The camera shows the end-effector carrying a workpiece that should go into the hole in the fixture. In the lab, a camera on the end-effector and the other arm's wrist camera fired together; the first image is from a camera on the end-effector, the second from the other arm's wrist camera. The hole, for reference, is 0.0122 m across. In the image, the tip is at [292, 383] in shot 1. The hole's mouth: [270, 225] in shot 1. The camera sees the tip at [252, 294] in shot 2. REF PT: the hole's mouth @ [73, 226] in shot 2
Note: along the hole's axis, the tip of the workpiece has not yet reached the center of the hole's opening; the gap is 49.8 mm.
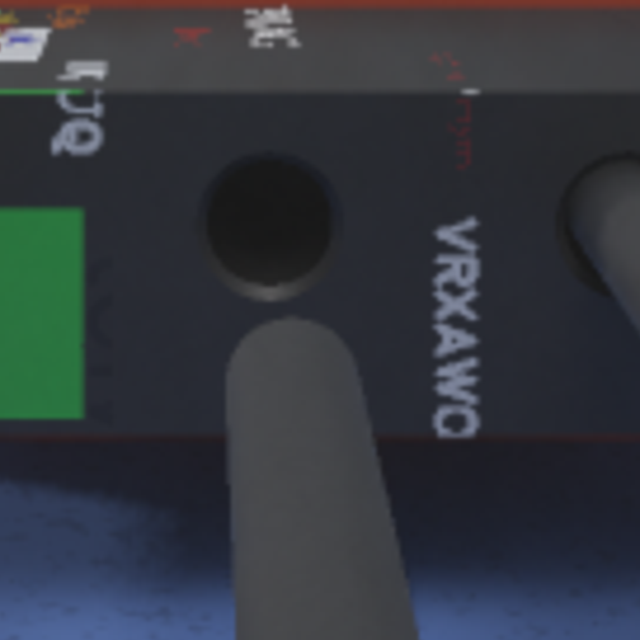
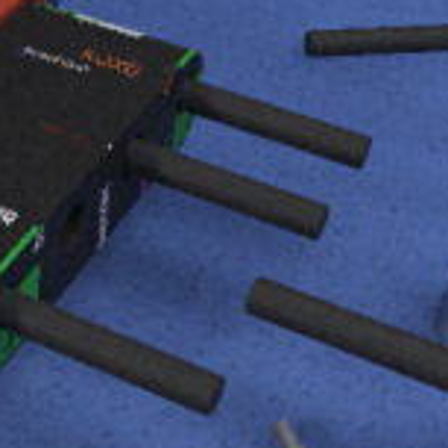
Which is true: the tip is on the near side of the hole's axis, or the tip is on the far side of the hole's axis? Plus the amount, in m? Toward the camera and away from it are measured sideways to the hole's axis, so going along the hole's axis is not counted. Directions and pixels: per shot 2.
0.000 m

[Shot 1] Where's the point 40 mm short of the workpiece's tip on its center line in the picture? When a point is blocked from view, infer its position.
[321, 601]

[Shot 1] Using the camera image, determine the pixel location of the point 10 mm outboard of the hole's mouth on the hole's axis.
[273, 252]

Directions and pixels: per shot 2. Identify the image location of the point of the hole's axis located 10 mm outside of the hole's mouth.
[108, 239]

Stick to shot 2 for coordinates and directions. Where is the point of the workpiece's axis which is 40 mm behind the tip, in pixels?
[411, 355]

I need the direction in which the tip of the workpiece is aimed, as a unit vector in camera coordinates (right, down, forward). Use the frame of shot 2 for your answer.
[-0.87, -0.35, 0.36]

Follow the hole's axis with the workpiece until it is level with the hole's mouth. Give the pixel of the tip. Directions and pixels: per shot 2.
[73, 225]

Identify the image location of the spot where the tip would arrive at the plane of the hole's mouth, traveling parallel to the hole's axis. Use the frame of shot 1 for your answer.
[269, 222]
